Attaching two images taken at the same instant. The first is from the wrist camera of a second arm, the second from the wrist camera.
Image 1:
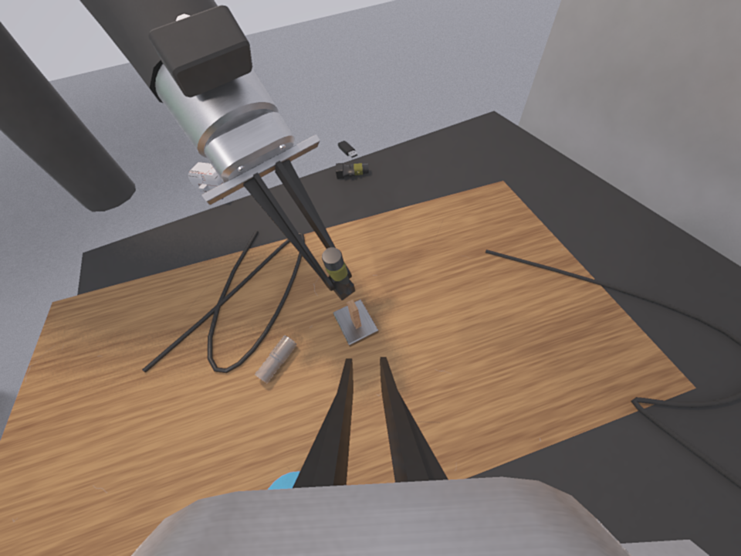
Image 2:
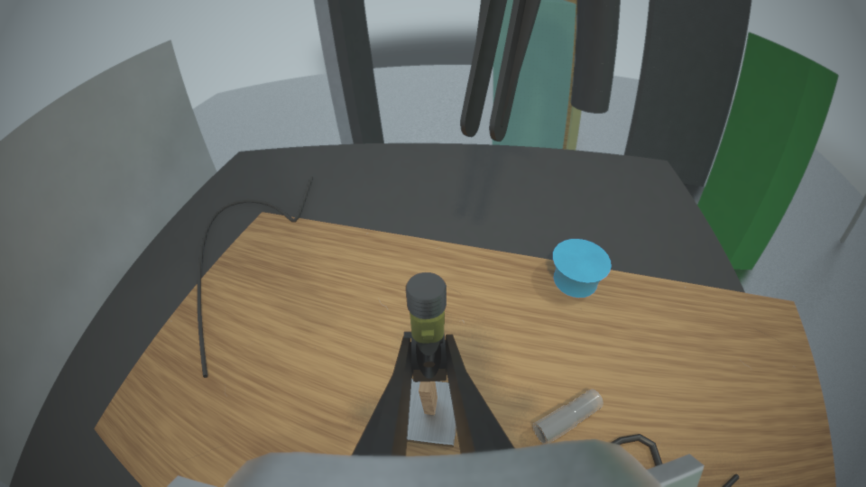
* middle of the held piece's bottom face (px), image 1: (342, 287)
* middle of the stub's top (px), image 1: (352, 305)
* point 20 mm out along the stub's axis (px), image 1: (349, 294)
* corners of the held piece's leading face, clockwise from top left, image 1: (328, 284), (342, 274), (356, 291), (342, 301)
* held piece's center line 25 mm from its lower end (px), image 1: (337, 273)
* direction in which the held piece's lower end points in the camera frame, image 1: [0.07, 0.49, 0.87]
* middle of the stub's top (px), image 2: (426, 381)
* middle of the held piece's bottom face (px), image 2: (429, 362)
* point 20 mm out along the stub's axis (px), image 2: (422, 365)
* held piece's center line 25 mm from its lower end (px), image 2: (427, 330)
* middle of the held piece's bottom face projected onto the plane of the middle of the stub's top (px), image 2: (433, 388)
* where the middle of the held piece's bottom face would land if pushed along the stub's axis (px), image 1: (346, 304)

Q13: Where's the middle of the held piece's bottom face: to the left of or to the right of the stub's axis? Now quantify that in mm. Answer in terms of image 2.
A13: 3.2 mm right

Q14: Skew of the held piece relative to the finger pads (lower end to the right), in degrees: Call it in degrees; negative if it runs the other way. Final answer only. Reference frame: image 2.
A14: 0

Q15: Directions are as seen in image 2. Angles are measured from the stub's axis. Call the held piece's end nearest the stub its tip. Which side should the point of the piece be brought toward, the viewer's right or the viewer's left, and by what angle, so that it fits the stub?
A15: The viewer's right, 4°

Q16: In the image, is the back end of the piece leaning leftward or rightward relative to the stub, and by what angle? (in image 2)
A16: Rightward, 4°

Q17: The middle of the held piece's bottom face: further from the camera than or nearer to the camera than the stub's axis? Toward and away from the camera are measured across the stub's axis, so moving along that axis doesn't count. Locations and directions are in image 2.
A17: nearer

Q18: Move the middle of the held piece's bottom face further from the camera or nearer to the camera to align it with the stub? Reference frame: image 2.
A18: further

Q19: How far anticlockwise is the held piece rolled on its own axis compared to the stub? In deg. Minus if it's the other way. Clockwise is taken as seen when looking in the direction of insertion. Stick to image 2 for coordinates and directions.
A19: 11

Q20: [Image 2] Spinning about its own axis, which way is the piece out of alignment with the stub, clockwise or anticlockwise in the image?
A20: It's out anticlockwise.

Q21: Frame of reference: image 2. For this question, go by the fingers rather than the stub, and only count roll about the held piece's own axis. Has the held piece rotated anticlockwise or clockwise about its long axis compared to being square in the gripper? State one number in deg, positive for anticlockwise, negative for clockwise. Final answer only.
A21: 0

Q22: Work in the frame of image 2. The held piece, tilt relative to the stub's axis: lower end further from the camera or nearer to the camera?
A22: nearer

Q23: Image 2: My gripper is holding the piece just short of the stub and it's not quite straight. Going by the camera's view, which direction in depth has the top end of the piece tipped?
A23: Away from the camera

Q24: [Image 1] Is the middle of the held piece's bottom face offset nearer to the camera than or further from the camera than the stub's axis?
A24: further
